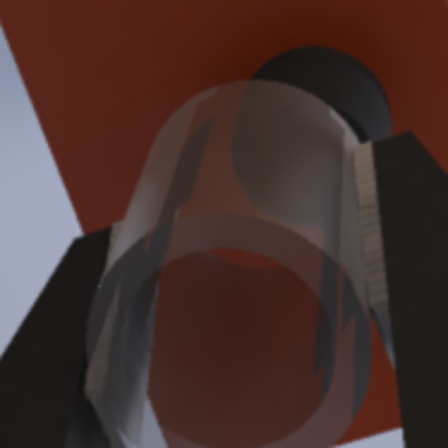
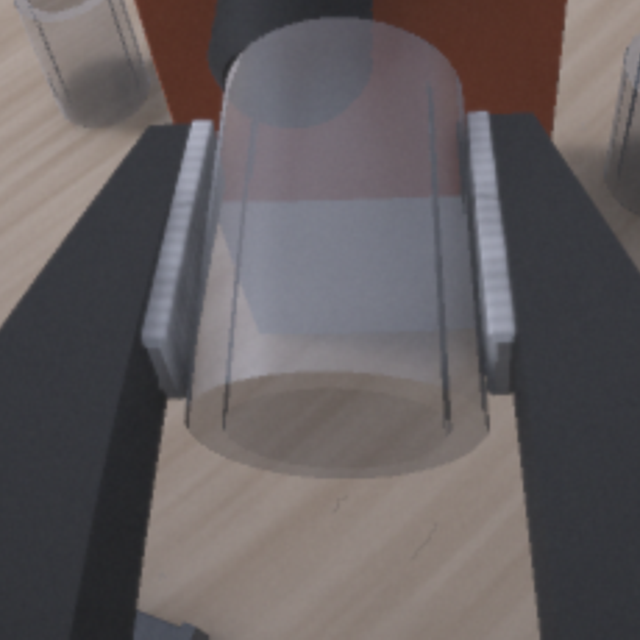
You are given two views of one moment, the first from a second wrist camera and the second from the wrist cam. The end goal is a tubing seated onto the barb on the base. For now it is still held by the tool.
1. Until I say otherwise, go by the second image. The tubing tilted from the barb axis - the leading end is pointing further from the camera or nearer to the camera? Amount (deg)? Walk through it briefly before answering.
If it were straight, the tubing would be seen about 49° from end-on
It's seen about 49° from end-on
Its tail end leans 49 - 49 = 0°
So: 0°

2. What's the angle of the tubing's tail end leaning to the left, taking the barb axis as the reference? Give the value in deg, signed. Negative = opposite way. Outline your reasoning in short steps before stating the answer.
Leading end at (343, 101)
30 mm back along its center line: (337, 420)
If it were straight, that would be at (337, 420)
The difference has a component of 0.0 px to the right
At about 14.4 px/mm, that's 0.0 / 14.4 = 0.0 mm
Its tail end leans asin(0.0 / 30) = 0° that way
So: 0

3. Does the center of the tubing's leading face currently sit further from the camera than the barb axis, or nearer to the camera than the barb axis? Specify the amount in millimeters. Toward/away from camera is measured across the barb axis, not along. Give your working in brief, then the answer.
The second image: leading end at (343, 101), barb at (287, 86)
The first image: leading end at (257, 187), barb at (310, 162)
Let g be the gap along the axis, d the offset away from the second image's camera, and s the offset to the right in the second image
s ≈ 5.1 mm
In the second image it looks 0.8 mm out along the axis: 0.75 g + 0.67 d - 0.03 s = 0.8
In the first image it looks 2.8 mm out along the axis: 0.36 g - 0.89 d + 0.27 s = 2.8
Solving: g = 2.0 mm, d = -0.8 mm
So: nearer, 0.8 mm

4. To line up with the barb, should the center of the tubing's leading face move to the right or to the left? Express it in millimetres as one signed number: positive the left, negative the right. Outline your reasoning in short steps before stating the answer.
Leading end at (343, 101), barb at (287, 86)
Gap along the axis ≈ 2.0 mm
Pushed straight on, it lands at (344, 84)
Its miss has a component of 56.5 px to the right
Scale that way ≈ 11.06 px/mm
Offset = 56.5 / 11.06 = 5.1 mm
So: 5.1

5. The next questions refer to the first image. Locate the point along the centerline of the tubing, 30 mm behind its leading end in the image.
(229, 343)

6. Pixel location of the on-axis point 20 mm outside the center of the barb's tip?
(301, 253)

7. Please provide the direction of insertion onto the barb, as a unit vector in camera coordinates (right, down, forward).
[0.09, -0.15, 0.98]

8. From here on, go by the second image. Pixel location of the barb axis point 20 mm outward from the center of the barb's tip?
(272, 277)

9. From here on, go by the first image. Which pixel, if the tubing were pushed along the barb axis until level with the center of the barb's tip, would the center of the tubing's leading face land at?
(259, 179)

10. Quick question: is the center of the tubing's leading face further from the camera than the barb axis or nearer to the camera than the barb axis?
further

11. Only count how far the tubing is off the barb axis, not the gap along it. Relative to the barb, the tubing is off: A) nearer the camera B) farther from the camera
B
